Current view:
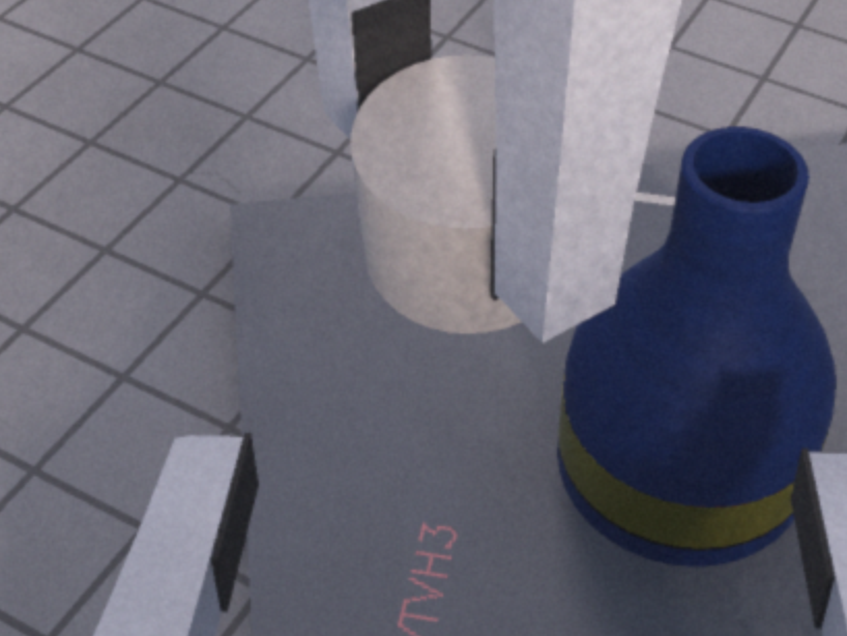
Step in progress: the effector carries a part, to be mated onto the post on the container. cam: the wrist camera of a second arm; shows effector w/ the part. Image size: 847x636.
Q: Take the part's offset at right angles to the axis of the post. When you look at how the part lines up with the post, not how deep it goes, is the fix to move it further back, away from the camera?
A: Yes
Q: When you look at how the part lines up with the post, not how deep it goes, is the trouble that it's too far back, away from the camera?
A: No
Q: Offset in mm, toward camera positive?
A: 22.7 mm
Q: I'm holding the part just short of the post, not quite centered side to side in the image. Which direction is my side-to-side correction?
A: Rightward.
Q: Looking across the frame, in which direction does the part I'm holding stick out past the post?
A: To the left.
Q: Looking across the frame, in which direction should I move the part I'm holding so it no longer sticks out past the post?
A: To the right.
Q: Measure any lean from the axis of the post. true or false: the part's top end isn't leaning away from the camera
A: true
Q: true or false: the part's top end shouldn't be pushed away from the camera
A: false
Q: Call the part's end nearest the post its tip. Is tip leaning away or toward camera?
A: away
